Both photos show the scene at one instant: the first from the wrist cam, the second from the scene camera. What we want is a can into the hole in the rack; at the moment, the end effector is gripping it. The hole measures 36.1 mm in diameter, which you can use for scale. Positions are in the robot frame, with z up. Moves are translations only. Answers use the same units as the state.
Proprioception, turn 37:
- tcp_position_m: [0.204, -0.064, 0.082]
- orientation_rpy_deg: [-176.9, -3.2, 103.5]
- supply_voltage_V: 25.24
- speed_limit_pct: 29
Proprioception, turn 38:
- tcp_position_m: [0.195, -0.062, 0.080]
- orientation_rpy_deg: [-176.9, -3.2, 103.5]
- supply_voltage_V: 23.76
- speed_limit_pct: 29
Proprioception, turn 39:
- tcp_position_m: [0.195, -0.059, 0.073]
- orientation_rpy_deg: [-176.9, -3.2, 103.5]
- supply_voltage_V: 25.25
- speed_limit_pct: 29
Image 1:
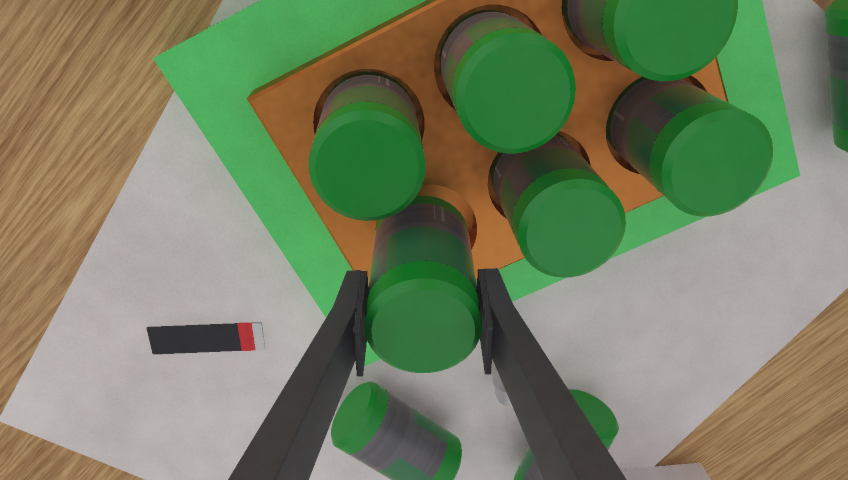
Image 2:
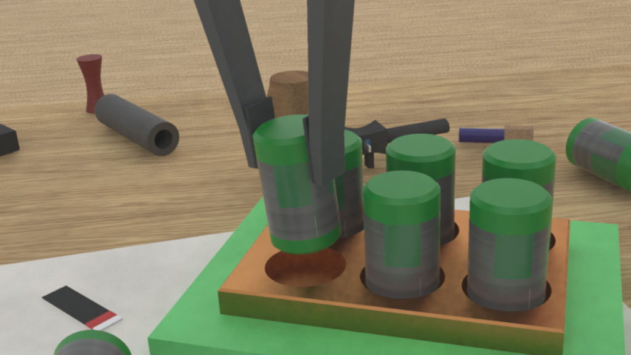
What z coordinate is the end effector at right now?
0.073
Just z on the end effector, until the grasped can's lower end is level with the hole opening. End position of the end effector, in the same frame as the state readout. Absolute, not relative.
[0.195, -0.059, 0.062]
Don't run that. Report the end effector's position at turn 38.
[0.195, -0.062, 0.080]
